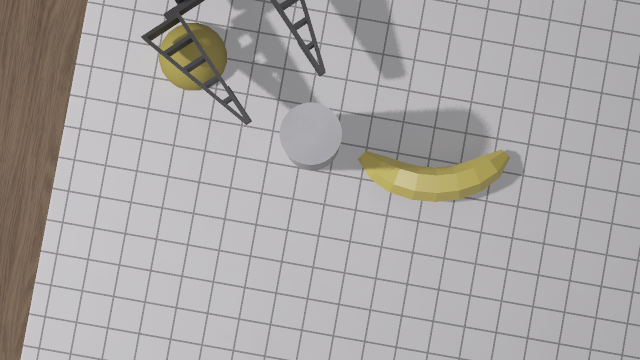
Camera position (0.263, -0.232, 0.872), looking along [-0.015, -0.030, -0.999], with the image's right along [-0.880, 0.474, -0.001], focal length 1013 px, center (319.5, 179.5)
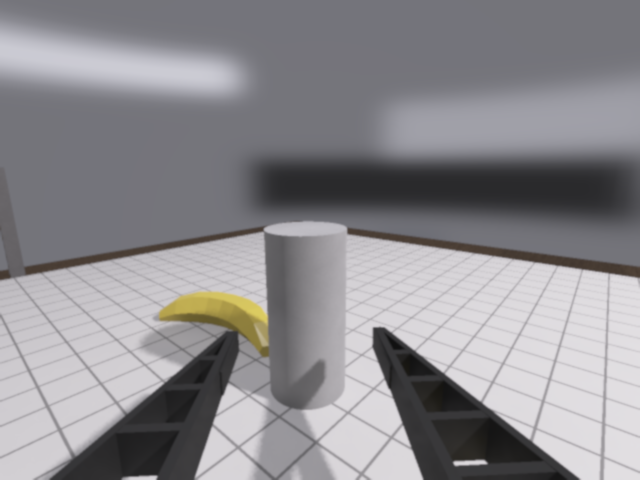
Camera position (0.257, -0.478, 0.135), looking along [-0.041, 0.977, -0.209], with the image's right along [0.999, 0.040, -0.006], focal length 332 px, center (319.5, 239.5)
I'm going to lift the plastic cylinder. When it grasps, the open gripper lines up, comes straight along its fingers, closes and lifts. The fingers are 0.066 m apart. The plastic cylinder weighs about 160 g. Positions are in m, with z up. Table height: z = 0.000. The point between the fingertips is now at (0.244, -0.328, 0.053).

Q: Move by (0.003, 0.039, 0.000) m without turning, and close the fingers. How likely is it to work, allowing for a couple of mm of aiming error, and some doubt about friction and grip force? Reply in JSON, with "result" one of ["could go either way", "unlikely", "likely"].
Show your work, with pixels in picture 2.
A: Open fingertips: (261, 307) and (369, 305)
Their height above the table: 0.053 m
Way in: clear.
The fingers overlap it by 0.024 m from their tips.
Width at the pads: 0.046 m
Once gripped, the pads press on it head-on.
Weight: about 160 g
Center of mass: (306, 310)
The pads can hold that.
Answer: {"result": "likely"}
